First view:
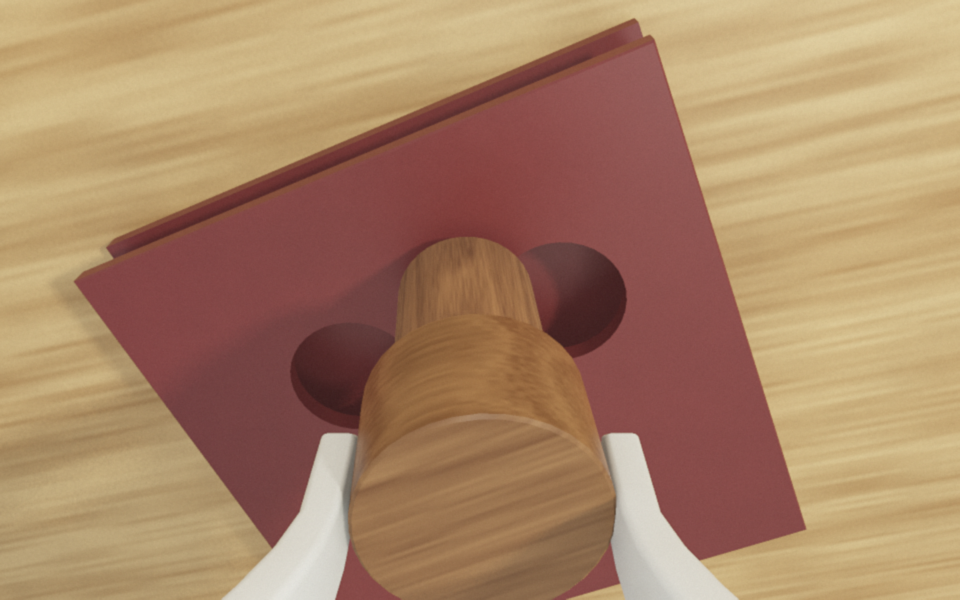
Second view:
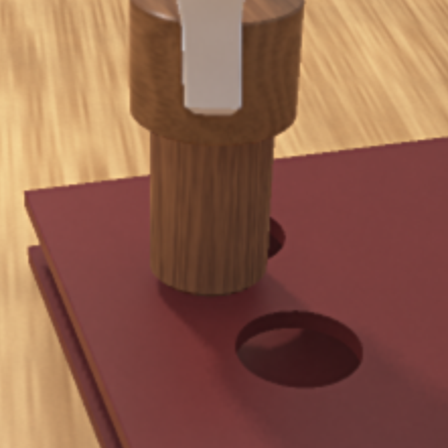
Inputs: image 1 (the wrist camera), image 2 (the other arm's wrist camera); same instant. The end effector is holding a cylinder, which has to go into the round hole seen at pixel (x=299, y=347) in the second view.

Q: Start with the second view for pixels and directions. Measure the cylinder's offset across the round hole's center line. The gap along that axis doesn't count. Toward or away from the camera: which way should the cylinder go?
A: Toward the camera
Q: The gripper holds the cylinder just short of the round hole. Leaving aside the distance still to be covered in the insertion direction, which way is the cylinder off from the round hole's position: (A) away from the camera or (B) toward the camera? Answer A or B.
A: A
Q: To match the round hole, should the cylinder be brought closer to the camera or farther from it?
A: Closer
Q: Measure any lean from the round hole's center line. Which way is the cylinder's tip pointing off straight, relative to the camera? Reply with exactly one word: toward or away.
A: toward
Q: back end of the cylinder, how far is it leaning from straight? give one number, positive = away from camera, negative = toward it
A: +3°
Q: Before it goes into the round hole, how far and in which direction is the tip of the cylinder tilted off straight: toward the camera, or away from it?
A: 3° toward the camera
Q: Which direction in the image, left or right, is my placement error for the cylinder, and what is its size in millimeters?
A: Left, 21 mm
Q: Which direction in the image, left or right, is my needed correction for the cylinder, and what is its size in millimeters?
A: Right, 21 mm
